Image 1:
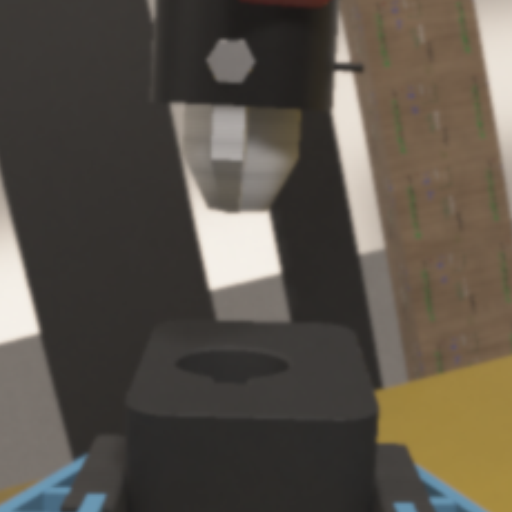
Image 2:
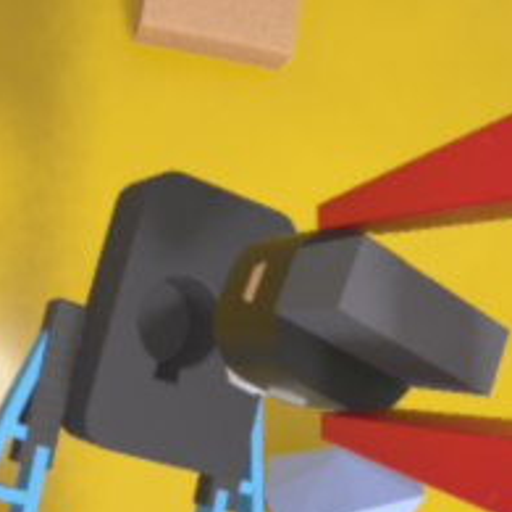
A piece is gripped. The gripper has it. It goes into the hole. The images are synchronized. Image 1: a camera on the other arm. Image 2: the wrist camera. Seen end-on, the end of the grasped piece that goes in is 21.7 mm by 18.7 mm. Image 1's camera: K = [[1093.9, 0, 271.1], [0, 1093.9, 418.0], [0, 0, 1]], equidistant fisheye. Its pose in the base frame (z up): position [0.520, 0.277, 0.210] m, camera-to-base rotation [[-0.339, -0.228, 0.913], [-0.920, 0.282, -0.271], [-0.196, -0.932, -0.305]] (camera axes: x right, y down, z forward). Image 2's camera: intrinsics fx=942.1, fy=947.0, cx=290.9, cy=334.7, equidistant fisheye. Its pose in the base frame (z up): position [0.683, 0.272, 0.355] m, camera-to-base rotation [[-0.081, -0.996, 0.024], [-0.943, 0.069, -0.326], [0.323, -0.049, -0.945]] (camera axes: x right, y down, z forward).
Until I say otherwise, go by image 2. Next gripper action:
Roll the piece 8° counterclockwise, as seen from its back end. Then guide it straight in.
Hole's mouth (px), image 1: [232, 360]
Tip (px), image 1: [237, 209]
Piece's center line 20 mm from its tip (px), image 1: [243, 87]
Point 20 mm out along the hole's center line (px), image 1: [235, 243]
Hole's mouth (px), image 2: [182, 321]
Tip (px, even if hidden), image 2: [241, 322]
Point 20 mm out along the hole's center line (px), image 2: [226, 322]
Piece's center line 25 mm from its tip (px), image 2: [319, 321]
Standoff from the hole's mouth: 25.6 mm
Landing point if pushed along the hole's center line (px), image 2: [183, 322]
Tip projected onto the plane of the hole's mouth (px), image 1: [233, 360]
